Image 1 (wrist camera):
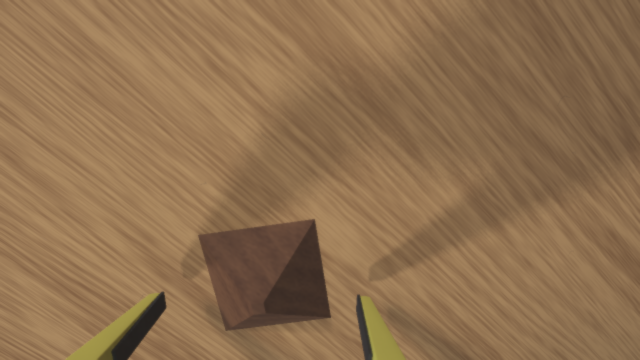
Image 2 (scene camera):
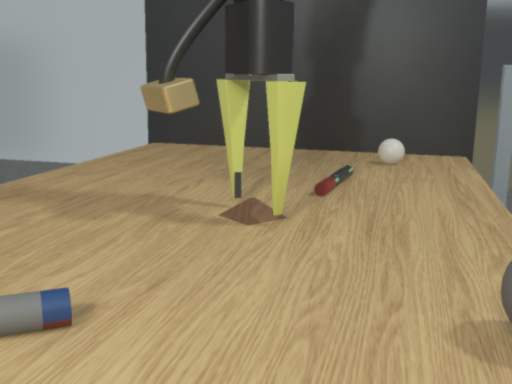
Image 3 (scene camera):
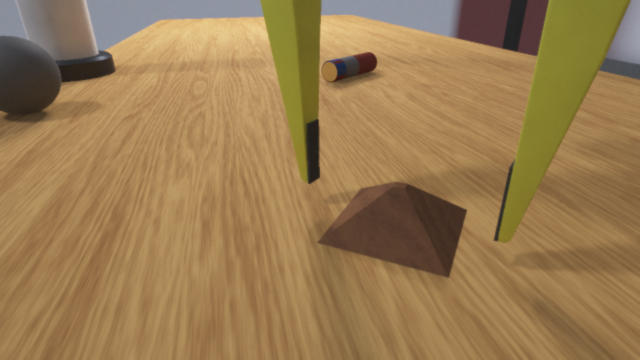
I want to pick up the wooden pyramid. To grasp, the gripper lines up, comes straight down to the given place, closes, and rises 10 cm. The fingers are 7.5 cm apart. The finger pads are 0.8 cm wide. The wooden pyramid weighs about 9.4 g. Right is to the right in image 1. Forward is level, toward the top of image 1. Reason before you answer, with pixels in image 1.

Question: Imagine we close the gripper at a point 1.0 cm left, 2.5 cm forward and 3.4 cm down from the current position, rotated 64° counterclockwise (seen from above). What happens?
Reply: Open fingertips: (222, 268) and (283, 140)
Their height above the table: -2.4 cm
Way in: a finger hits the table at (285, 149).
Answer: A finger hits the table on the way in.
